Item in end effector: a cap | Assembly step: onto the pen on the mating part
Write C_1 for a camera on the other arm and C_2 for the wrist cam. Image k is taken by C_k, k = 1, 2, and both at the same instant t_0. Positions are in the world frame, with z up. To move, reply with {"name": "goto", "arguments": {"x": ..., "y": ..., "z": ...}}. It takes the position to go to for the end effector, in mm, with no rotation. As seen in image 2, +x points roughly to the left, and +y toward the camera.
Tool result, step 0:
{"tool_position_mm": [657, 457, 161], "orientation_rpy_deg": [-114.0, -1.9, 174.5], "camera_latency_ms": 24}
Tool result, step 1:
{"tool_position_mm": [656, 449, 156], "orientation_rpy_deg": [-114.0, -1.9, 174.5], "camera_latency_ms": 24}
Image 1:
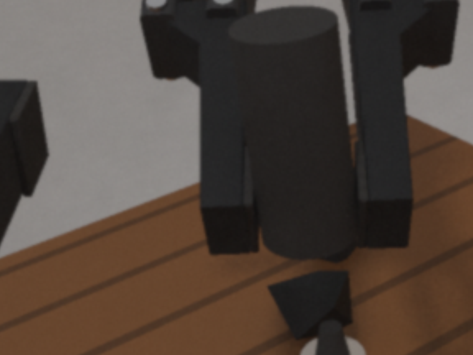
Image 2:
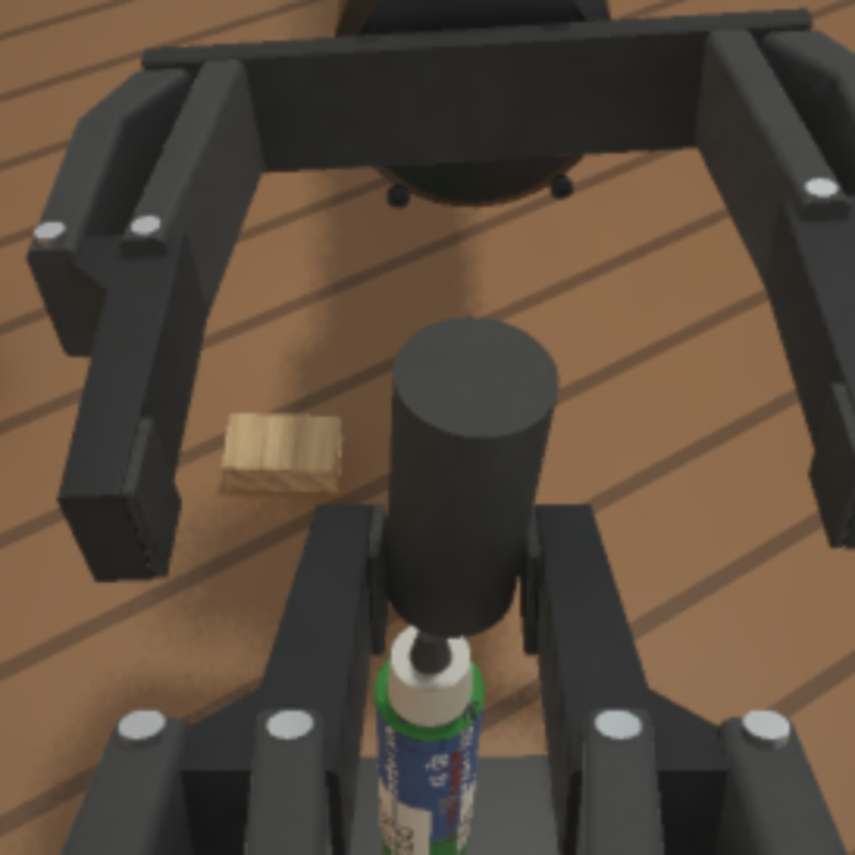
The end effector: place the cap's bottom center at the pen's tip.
{"name": "goto", "arguments": {"x": 658, "y": 445, "z": 136}}
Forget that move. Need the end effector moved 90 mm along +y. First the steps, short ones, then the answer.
Now at [656, 449, 156]
Move by [0, 90, 0]
x: 656 + 0 = 656
y: 449 + 90 = 539
z: 156 + 0 = 156
Answer: {"name": "goto", "arguments": {"x": 656, "y": 539, "z": 156}}
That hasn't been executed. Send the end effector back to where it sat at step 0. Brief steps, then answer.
Now at [656, 449, 156]
Move by [1, 8, 5]
x: 656 + 1 = 657
y: 449 + 8 = 457
z: 156 + 5 = 161
Answer: {"name": "goto", "arguments": {"x": 657, "y": 457, "z": 161}}
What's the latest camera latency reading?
24 ms
